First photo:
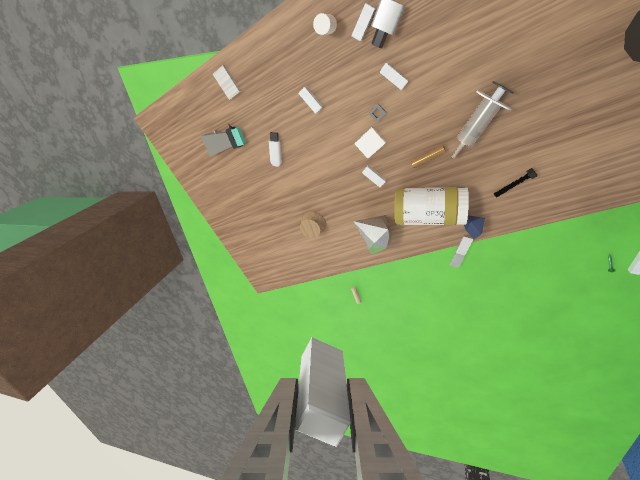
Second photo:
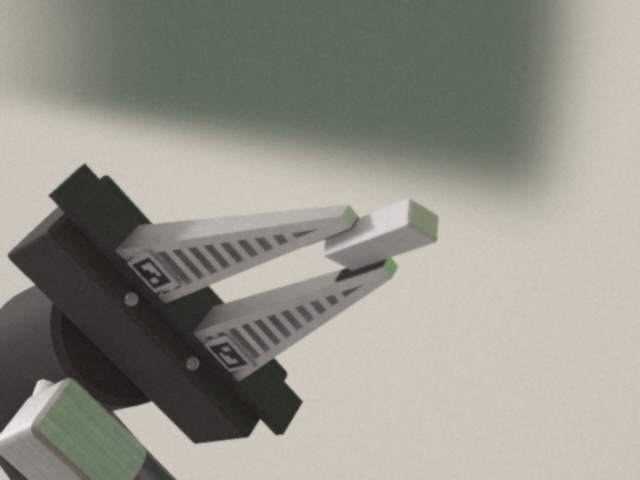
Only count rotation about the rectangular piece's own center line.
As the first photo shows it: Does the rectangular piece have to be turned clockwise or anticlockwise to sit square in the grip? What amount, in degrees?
anticlockwise, 26.2°
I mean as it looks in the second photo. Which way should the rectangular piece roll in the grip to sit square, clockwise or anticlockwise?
clockwise
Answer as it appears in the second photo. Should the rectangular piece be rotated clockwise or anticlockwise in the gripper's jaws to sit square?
clockwise
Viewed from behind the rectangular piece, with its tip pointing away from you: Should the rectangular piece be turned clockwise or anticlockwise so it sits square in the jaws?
anticlockwise
